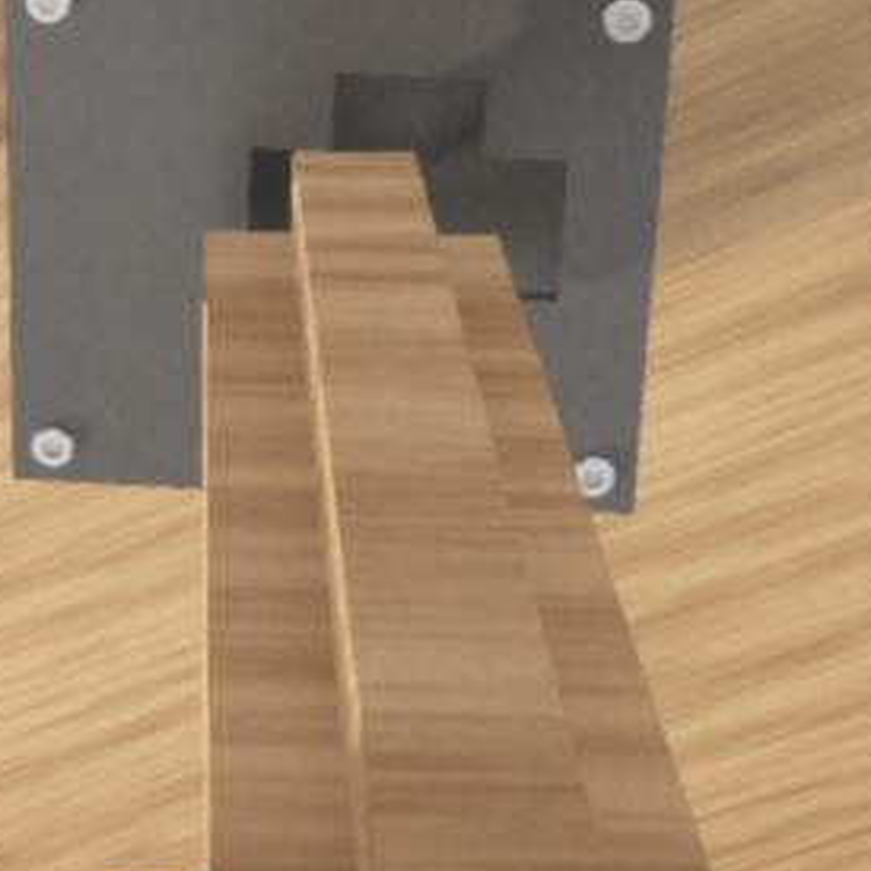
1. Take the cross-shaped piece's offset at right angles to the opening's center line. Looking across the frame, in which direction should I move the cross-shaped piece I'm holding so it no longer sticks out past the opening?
To the right.
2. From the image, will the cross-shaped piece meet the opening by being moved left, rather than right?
No
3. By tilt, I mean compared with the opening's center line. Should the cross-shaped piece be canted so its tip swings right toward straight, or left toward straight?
Right
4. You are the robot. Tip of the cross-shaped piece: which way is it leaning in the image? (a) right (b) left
b
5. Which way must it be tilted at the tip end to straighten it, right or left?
right
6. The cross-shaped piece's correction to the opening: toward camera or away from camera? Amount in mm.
Toward camera, 2.1 mm.
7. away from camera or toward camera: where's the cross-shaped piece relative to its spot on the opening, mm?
away from camera, 2.1 mm
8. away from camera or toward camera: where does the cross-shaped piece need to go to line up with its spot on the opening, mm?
toward camera, 2.1 mm
